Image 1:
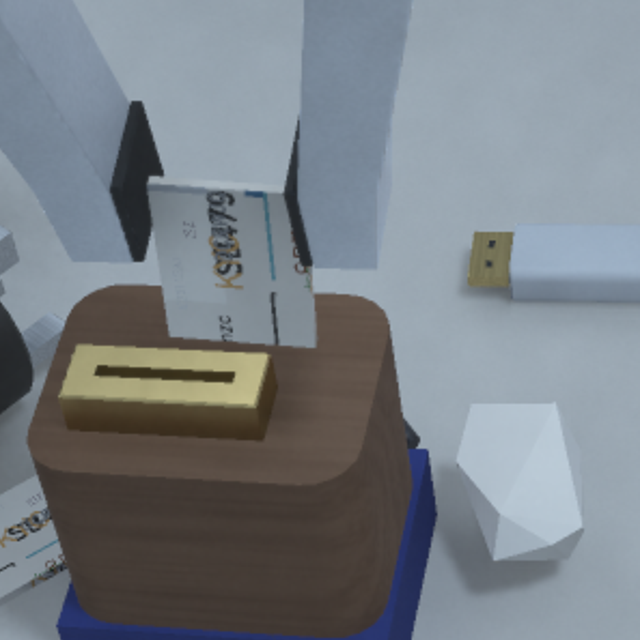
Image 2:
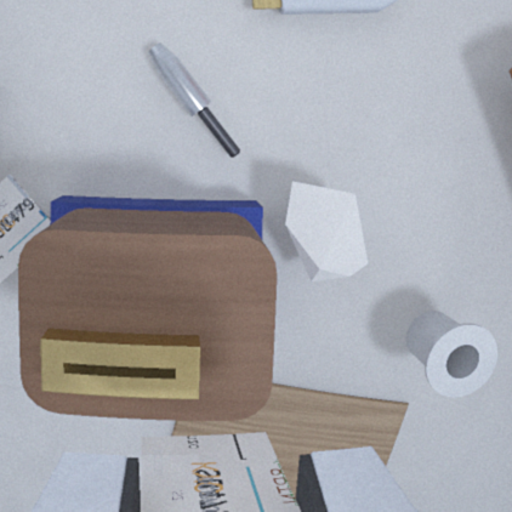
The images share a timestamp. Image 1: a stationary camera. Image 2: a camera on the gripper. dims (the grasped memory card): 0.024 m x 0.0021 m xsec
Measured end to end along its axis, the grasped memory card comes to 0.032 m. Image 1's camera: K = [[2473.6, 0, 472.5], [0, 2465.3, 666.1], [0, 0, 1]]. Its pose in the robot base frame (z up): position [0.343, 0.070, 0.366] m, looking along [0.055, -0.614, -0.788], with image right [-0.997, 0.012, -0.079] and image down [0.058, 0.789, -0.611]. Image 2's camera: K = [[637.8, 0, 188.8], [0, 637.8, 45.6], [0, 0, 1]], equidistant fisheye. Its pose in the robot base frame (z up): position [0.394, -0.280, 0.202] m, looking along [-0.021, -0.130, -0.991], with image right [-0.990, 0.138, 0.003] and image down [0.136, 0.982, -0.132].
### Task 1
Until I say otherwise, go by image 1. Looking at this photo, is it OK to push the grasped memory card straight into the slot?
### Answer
No. Tilt the grasped memory card's rear end 4° to the left, pivoting on its leading end. Shift the grasped memory card 14.1 mm to the left and 13.7 mm further from the camera. Then push it straight in.
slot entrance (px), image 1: (164,374)
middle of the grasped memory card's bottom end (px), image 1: (243,338)
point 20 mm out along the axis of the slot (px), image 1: (142,288)
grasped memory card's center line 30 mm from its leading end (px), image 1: (226,195)
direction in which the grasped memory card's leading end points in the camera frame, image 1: [0.01, 0.63, 0.78]
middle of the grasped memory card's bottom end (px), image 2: (204,439)
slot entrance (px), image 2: (119,371)
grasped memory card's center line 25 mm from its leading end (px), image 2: (217,503)
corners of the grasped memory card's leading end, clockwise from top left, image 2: (141,436), (265,431), (265,440), (141,445)
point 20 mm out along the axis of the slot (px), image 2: (108,408)
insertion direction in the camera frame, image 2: [0.00, 0.13, 0.99]
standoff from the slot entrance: 17.1 mm
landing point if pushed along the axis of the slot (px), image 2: (202,404)
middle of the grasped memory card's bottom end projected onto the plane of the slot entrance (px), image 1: (259,411)
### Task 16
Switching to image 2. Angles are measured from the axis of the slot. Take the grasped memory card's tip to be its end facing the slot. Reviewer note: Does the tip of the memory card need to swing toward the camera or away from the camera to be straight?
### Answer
The tip needs to swing 2° toward the camera.
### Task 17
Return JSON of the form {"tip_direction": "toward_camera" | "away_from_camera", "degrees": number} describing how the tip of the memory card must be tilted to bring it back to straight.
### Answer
{"tip_direction": "toward_camera", "degrees": 2}
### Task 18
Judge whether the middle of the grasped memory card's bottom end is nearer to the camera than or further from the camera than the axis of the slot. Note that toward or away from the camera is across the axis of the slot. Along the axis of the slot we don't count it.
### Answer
further
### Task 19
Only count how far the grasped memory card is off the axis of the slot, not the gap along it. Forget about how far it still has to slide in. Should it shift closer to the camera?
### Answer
Yes
